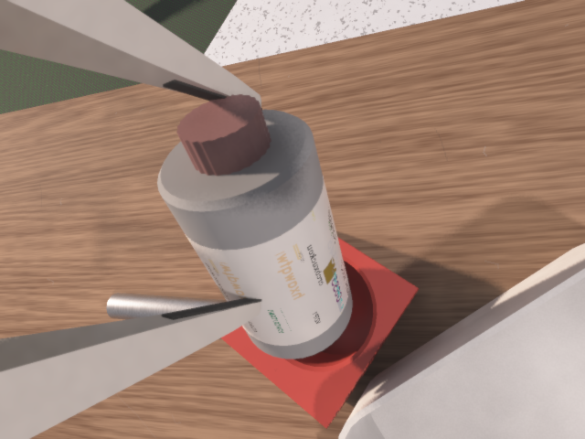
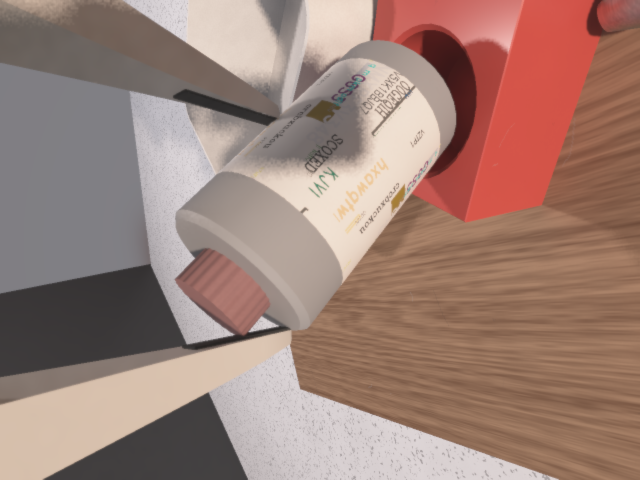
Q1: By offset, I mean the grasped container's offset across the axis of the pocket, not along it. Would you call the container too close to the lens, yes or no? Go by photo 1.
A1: No

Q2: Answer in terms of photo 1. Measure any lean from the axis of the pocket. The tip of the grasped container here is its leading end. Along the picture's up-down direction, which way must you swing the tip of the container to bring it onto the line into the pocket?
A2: Upward

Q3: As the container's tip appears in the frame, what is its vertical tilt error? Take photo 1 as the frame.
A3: Tip tilted down

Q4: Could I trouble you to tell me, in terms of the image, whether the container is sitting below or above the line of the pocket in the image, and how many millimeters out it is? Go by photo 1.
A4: Above, 1 mm

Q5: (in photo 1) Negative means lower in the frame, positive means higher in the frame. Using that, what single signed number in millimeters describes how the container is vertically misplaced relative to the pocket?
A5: +1 mm

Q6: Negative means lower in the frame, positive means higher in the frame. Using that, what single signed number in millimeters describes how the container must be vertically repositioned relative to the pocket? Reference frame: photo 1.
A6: -1 mm
